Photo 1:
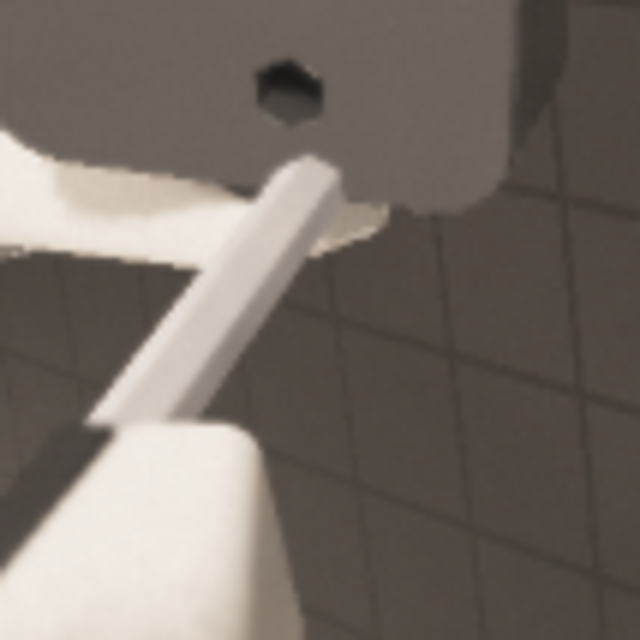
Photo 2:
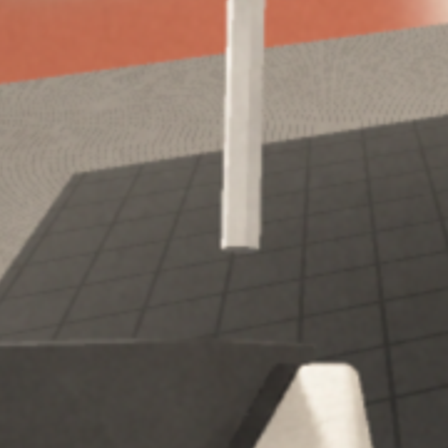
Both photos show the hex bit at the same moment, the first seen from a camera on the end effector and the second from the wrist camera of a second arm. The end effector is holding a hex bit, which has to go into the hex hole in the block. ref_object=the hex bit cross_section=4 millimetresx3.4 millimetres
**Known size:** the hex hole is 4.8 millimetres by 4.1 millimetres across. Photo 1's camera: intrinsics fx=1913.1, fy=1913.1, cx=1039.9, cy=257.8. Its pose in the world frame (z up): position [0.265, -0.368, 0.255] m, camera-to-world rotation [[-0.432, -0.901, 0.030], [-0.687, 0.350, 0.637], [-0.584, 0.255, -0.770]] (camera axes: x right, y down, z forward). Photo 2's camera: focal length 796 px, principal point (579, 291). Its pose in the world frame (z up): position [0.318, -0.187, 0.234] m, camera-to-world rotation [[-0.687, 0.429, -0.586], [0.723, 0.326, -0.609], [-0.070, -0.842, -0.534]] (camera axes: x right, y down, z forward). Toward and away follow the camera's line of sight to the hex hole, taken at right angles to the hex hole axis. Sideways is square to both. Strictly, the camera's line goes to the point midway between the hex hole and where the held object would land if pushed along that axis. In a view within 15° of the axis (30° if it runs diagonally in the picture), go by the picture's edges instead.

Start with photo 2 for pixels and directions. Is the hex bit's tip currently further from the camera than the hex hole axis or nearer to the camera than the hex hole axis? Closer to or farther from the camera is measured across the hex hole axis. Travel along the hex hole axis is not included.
Further
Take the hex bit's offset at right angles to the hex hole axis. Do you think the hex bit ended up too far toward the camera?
No
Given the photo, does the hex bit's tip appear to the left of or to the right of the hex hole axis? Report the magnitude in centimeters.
0.22 cm right
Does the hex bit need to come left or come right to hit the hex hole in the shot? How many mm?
Left, 2.2 mm
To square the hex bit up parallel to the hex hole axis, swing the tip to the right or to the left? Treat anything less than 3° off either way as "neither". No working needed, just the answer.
neither
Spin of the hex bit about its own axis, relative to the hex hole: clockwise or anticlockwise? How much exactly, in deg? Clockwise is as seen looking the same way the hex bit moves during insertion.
6.8° anticlockwise
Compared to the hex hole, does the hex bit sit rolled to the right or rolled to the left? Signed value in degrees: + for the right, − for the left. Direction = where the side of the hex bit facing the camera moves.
6.8
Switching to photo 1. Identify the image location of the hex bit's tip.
(313, 184)
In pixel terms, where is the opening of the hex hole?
(288, 95)
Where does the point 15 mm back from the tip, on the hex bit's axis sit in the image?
(217, 317)
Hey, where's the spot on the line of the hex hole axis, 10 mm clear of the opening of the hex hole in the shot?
(229, 164)
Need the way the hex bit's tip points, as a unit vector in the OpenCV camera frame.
[0.00, -0.49, 0.87]
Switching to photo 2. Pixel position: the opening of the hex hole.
(216, 343)
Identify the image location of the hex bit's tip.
(240, 250)
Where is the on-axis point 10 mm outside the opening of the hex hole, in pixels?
(217, 247)
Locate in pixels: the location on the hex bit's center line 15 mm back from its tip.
(243, 118)
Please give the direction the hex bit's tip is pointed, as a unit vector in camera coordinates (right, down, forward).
[0.01, 1.00, -0.09]
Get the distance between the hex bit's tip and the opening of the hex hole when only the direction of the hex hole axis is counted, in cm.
1.04
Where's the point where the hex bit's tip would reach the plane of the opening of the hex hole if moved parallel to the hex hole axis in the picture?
(239, 344)
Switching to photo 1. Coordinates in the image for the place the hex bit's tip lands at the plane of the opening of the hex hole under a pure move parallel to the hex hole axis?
(367, 110)
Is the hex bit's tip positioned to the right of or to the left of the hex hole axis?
Right
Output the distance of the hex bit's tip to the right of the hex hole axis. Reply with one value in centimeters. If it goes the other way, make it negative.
0.42
